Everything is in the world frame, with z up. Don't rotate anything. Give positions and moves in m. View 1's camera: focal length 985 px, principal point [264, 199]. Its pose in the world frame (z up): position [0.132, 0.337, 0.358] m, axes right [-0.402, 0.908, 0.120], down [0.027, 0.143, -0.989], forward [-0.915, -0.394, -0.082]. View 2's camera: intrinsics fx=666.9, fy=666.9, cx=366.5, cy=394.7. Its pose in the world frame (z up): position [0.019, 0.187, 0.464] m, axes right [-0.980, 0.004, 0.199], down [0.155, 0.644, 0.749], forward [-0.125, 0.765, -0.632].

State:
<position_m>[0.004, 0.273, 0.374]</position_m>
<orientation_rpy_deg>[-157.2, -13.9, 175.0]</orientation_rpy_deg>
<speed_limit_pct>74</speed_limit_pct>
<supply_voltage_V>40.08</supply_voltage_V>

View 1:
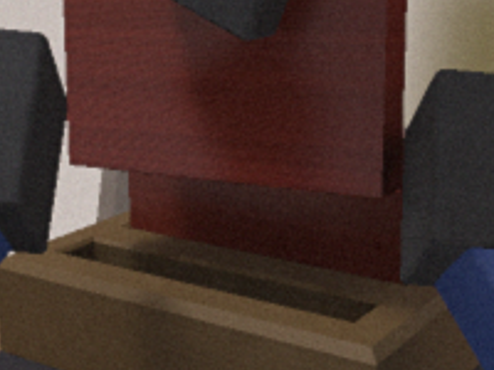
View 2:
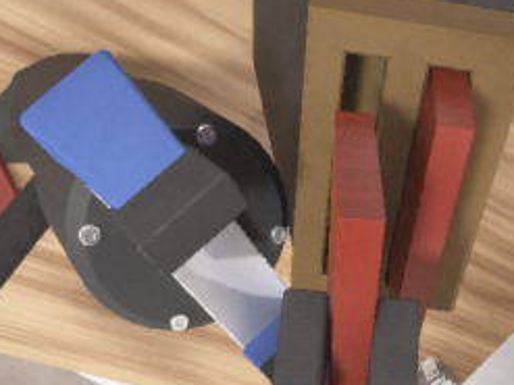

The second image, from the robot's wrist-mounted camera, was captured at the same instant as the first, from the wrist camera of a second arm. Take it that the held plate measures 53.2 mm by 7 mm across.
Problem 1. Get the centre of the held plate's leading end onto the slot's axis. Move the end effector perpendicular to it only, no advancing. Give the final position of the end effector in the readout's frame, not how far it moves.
[0.004, 0.270, 0.374]
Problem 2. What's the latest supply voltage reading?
40.08 V
